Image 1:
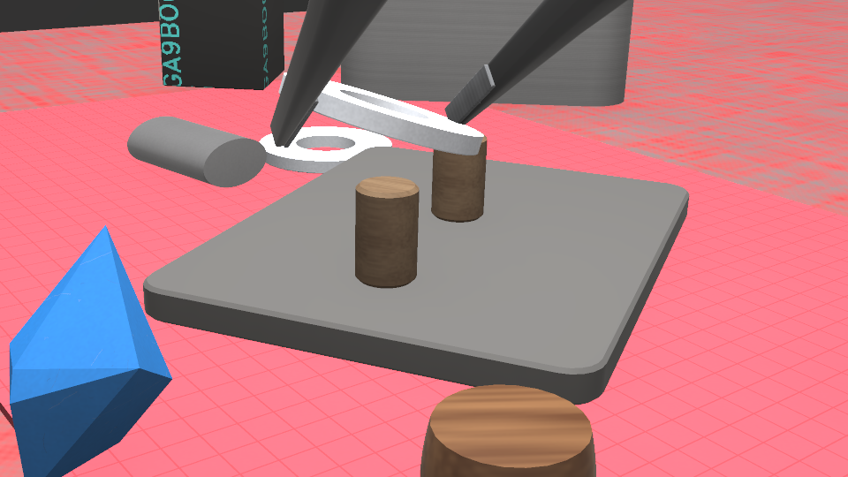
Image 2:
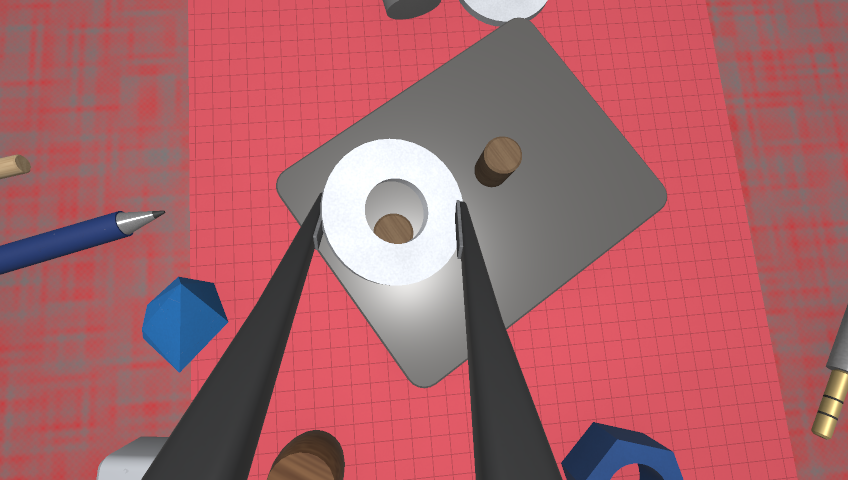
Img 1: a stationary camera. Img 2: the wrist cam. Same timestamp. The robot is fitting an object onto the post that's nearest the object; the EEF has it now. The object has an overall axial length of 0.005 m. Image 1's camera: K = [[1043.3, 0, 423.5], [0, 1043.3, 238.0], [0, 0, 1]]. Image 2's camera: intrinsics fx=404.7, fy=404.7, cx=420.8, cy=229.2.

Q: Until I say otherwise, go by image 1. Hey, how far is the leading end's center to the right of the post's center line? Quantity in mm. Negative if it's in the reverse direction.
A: -2.3
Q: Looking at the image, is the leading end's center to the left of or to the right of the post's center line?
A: Left
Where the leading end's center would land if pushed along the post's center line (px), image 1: [378, 178]
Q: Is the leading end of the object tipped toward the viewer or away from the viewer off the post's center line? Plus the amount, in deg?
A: 8 degrees toward
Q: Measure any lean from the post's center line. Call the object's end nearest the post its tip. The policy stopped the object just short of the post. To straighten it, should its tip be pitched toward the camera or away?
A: Its tip should be pitched away from the camera.
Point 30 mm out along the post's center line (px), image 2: [390, 219]
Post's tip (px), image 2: [393, 232]
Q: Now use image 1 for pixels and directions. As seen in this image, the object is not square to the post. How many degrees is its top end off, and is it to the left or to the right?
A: 16 degrees, to the right
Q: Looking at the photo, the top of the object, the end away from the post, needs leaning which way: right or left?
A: left
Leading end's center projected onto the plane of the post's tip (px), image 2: [394, 219]
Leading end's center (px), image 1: [378, 122]
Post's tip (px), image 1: [387, 184]
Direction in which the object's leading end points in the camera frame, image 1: [-0.30, 0.94, 0.19]
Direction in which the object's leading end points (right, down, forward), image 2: [-0.34, 0.11, 0.93]
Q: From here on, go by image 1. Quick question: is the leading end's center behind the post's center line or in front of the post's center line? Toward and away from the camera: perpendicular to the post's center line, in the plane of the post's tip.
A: Behind
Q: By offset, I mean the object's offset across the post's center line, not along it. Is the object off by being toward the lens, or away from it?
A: Away from the lens, 4.5 mm.
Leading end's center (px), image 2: [393, 212]
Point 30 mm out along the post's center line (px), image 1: [389, 57]
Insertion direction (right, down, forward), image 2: [-0.04, 0.14, 0.99]
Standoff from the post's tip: 13.7 mm
